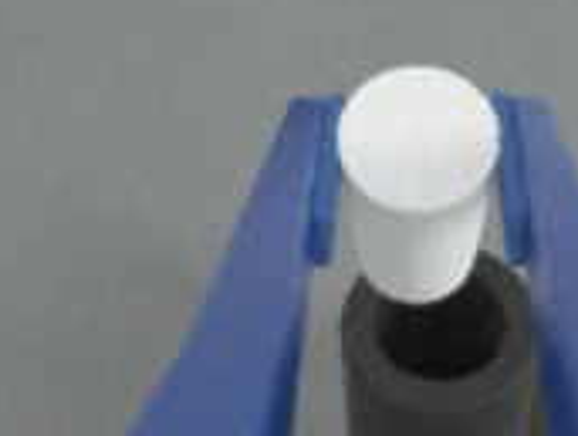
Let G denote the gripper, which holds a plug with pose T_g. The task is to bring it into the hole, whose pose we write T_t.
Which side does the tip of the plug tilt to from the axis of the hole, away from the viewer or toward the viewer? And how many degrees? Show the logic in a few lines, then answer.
If it were straight, the plug would be seen about 34° from end-on
It's seen about 22° from end-on
Its tail end leans 34 - 22 = 12° toward the viewer, so its tip points away from the viewer
Answer: away, 12°
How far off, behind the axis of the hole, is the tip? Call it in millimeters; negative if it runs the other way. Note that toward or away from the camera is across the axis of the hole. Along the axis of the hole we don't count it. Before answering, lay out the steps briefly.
Tip at [415, 247], hole at [439, 321]
Gap along the axis ≈ 5.5 mm
Pushed straight in, it lands at [415, 276]
Its miss has a component of 44.6 px away from the viewer
Scale that way ≈ 8.29 px/mm
Offset = 44.6 / 8.29 = 5.4 mm
Answer: 5.4
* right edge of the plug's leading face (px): [474, 248]
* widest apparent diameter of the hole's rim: 134 px
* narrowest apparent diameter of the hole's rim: 115 px
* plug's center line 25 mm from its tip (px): [418, 139]
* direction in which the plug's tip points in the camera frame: [0.00, 0.45, 0.90]
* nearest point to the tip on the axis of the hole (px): [440, 293]
